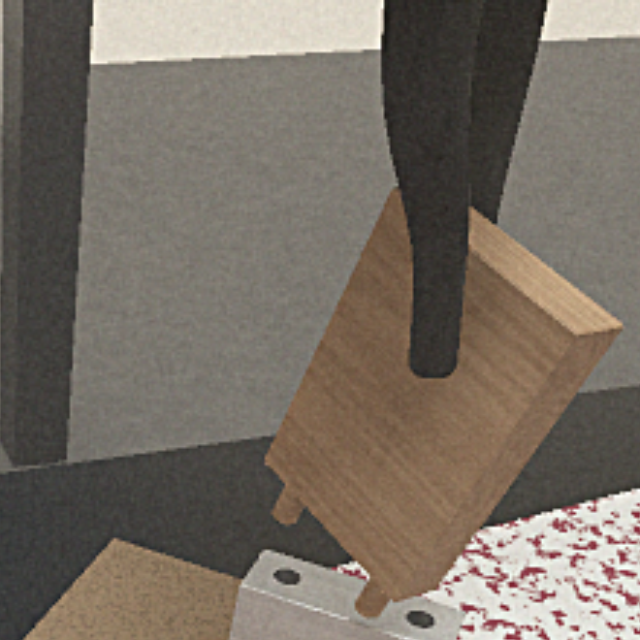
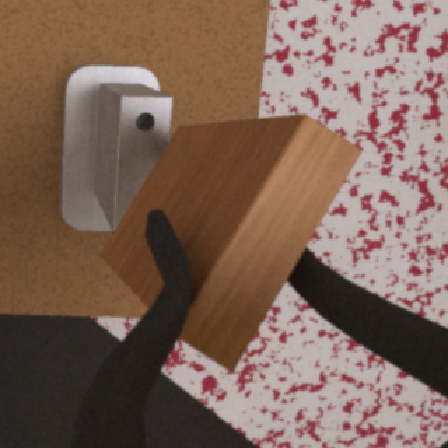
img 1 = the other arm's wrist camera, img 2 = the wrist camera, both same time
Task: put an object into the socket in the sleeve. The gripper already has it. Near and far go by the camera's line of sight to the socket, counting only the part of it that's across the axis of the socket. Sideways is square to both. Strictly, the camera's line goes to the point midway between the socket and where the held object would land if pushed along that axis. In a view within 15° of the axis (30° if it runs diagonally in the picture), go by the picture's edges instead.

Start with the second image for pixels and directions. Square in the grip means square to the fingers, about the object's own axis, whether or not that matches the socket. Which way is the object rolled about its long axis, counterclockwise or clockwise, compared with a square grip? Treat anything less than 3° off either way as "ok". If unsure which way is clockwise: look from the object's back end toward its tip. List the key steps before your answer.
Across its tip, its midline runs from [115, 245] to [173, 149]
Square in the fingers, that would run from [144, 254] to [145, 140]
So it's rolled about 31° clockwise
Answer: clockwise
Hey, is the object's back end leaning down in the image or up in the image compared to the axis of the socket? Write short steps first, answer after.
Tip at [144, 196]
50 mm back along its center line: [206, 218]
If it were straight, that would be at [195, 263]
The difference has a component of 43.1 px up in the image
At about 3.92 px/mm, that's 43.1 / 3.92 = 11.0 mm
Its back end leans asin(11.0 / 50) = 13° that way, so its tip points down in the image
Answer: up
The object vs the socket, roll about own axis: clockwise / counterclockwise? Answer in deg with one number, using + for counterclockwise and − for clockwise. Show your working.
Across its tip, its midline runs from [115, 245] to [173, 149]
Matched to the socket, that would run from [144, 254] to [145, 140]
So it's rolled about 31° clockwise
Answer: -31
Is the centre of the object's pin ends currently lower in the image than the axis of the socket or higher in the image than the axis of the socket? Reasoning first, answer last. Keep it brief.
Tip at [144, 196], socket at [142, 166]
Gap along the axis ≈ 6.8 mm
Pushed straight in, it lands at [139, 190]
Its miss has a component of 23.7 px down in the image
Scale that way ≈ 2.74 px/mm
Offset = 23.7 / 2.74 = 8.6 mm
Answer: lower
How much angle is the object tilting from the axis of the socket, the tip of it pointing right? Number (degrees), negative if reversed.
-3
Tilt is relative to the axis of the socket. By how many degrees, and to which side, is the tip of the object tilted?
3° to the left
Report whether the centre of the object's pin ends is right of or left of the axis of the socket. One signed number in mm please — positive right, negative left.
-0.5
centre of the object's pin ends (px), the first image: [323, 562]
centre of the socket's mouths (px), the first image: [352, 597]
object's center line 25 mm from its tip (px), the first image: [371, 480]
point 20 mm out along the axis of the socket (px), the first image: [373, 526]
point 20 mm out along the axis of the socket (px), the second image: [157, 183]
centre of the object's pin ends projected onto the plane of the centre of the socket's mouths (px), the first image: [317, 585]
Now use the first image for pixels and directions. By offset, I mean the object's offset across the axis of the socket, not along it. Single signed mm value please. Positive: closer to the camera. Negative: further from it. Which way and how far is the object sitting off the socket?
-1.5
